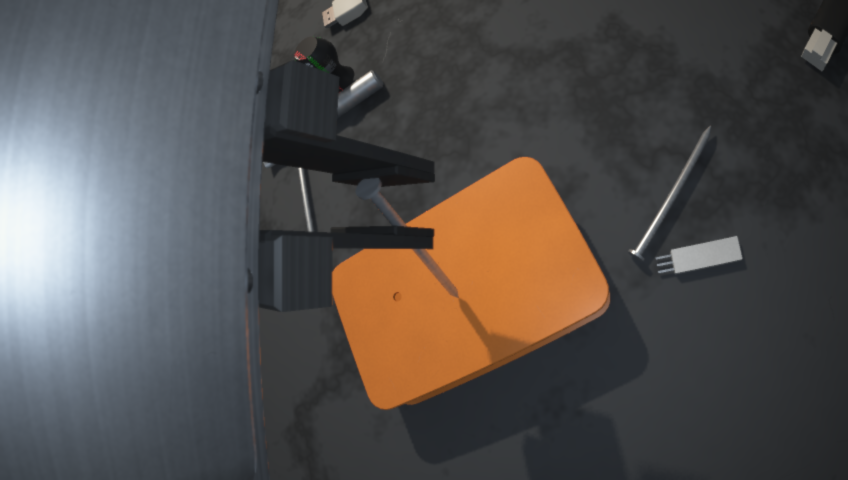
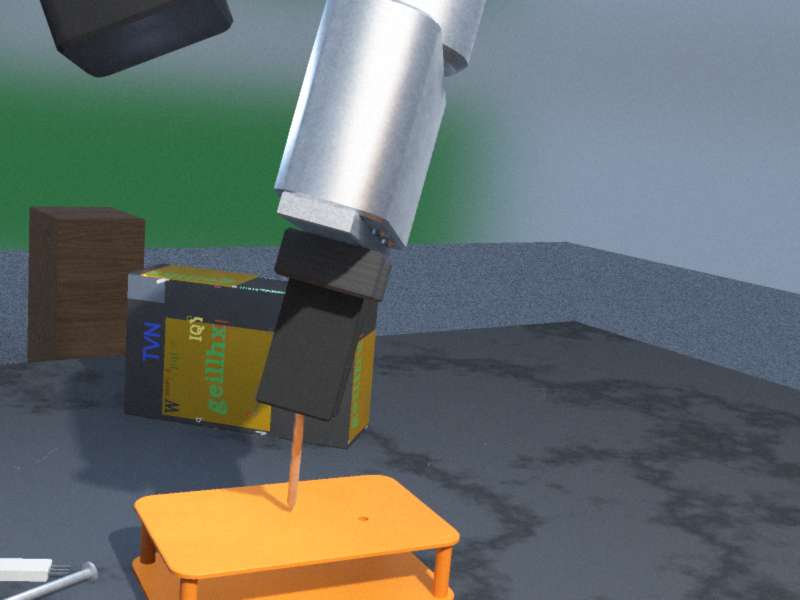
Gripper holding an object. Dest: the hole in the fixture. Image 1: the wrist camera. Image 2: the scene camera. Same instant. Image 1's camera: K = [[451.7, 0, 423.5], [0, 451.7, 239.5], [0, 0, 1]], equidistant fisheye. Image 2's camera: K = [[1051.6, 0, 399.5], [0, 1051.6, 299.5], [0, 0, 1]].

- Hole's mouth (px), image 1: [397, 296]
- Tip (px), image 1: [458, 297]
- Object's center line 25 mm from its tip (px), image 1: [428, 261]
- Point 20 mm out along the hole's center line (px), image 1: [369, 289]
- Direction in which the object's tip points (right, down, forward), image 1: [0.42, 0.54, 0.73]
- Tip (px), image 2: [290, 511]
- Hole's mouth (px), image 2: [363, 518]
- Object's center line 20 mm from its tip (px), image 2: [295, 465]
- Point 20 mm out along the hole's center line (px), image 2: [367, 461]
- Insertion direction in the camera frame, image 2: [-0.08, 0.98, 0.19]
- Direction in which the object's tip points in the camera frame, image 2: [-0.12, 0.85, 0.51]
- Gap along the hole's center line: 0 mm
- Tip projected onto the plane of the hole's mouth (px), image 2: [290, 512]
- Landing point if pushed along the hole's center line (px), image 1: [458, 297]

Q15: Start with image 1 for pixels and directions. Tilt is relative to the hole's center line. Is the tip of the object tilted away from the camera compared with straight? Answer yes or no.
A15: no

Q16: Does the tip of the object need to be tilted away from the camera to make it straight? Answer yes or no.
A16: yes

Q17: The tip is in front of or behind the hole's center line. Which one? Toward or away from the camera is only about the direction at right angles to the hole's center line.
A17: In front

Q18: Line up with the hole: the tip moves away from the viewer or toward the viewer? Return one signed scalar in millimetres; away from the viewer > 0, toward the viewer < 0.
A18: 23
